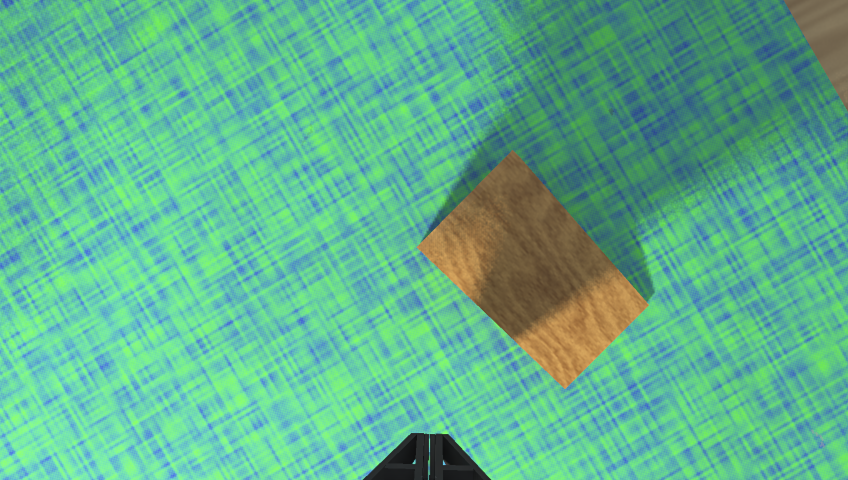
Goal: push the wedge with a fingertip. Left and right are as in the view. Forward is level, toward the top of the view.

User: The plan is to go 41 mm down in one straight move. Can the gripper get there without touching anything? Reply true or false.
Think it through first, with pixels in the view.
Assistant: Path of the gripper's tip: (429, 444) to (430, 399)
Height above the table: 33 mm to -8 mm
After 32 mm, a finger hits the table at (434, 417).
Answer: false
